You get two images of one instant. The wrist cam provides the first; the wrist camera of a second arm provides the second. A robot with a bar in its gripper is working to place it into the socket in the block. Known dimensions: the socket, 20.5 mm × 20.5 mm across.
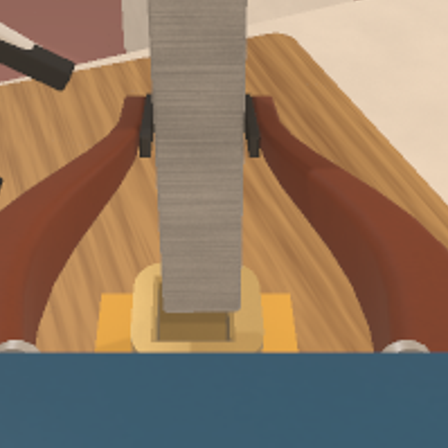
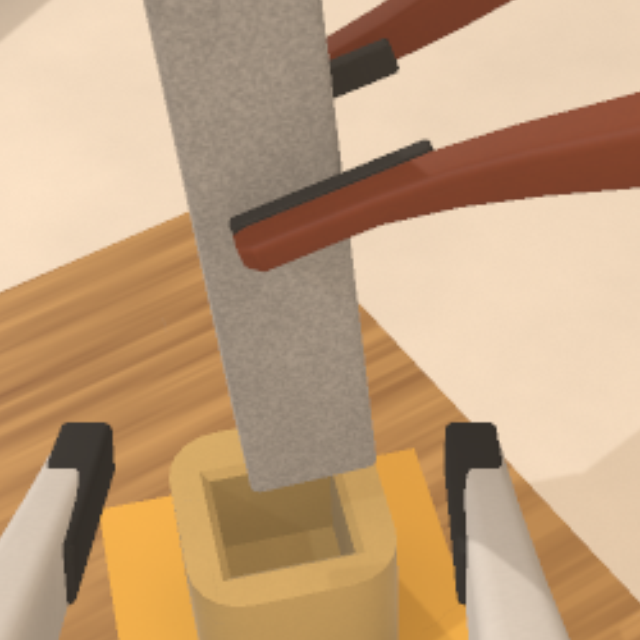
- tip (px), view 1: [201, 283]
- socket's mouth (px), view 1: [193, 307]
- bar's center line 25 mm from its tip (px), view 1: [200, 211]
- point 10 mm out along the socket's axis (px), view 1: [193, 283]
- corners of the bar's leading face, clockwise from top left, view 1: [165, 256], [236, 256], [240, 311], [163, 312]
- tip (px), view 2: [302, 431]
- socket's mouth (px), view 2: [280, 511]
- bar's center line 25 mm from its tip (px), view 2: [284, 323]
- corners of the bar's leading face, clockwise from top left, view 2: [230, 399], [350, 372], [378, 464], [252, 494]
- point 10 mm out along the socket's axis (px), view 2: [276, 472]
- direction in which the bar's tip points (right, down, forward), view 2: [0.08, 0.65, 0.75]
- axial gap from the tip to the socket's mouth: 16.1 mm
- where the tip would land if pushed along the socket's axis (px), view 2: [307, 494]
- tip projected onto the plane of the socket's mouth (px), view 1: [201, 321]
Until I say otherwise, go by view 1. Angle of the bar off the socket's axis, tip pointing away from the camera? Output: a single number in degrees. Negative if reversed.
-3
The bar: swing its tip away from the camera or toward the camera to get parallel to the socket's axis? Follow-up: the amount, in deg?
3° away
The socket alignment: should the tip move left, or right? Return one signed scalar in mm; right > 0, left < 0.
-2.3
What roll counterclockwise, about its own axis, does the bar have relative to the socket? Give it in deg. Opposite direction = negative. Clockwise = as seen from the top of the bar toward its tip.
0
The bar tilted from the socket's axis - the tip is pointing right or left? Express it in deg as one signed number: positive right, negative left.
1
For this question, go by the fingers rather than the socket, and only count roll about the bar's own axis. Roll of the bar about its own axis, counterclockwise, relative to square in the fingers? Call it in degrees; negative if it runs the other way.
0
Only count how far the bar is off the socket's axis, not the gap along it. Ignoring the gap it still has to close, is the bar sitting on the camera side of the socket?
Yes
